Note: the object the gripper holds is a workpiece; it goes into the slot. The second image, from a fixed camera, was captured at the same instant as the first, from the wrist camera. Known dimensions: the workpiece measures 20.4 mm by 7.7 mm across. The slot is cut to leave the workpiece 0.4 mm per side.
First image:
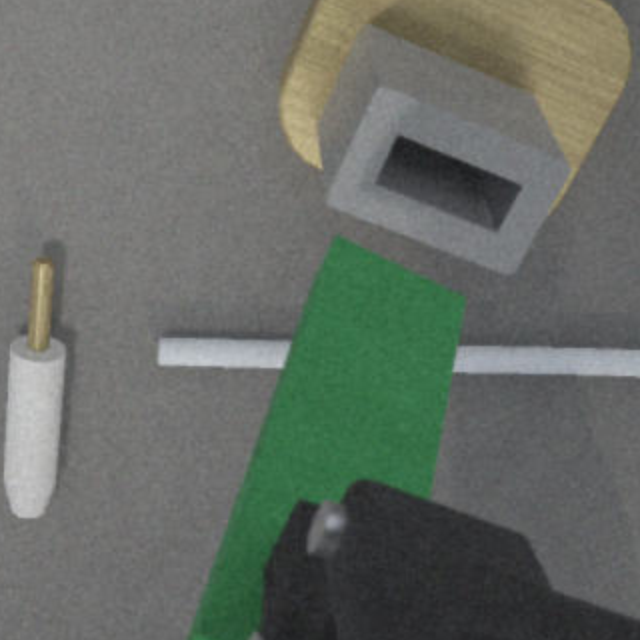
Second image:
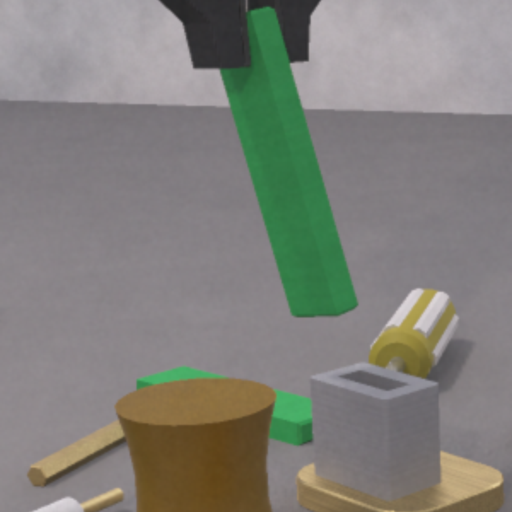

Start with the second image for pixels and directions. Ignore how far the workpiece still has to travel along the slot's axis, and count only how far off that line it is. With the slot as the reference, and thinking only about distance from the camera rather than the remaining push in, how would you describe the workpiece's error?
Closer to the camera than the target
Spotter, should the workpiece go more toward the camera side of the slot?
No
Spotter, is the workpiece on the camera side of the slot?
Yes
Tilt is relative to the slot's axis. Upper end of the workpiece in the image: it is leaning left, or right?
left
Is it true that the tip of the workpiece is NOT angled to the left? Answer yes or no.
yes
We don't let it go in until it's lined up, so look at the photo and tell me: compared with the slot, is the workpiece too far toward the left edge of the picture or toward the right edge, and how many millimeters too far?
Toward the left edge, 12 mm
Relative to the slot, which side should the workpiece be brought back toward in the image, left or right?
Right
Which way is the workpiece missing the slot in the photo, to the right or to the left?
It's missing it to the left.
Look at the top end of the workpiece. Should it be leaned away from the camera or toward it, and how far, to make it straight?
Toward the camera, 3.5 degrees
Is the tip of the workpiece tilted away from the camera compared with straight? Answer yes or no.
no
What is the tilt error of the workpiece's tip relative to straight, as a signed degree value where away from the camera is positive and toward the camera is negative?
-3.5°
